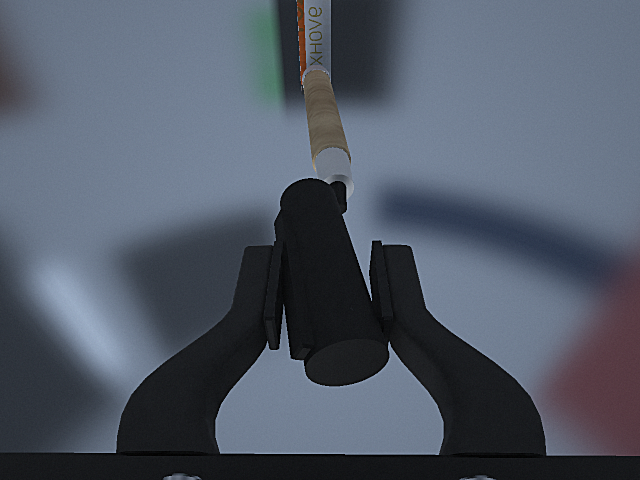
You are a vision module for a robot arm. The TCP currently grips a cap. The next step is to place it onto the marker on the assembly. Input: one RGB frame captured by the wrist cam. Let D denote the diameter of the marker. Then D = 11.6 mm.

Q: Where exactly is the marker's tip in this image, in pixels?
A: [340, 209]
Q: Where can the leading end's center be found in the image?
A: [308, 201]
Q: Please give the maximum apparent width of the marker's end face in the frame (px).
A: 12
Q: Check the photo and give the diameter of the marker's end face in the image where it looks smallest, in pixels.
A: 10
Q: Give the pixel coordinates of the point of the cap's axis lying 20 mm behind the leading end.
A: [320, 251]
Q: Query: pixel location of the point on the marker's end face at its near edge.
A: [340, 204]
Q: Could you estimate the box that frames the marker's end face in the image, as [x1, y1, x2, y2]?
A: [334, 204, 346, 214]
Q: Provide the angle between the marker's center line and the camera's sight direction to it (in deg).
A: 38.3
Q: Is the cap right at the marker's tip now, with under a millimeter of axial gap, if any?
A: yes
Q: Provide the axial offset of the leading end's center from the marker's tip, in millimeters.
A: 0.8
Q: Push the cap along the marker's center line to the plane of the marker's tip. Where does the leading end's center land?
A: [307, 199]
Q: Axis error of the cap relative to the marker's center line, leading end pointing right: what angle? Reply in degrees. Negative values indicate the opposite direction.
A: -5.2
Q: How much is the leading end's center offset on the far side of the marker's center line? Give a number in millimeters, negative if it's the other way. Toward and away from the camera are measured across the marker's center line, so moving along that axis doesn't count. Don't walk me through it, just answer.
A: -4.9
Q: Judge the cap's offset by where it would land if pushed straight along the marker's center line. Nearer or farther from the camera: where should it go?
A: farther
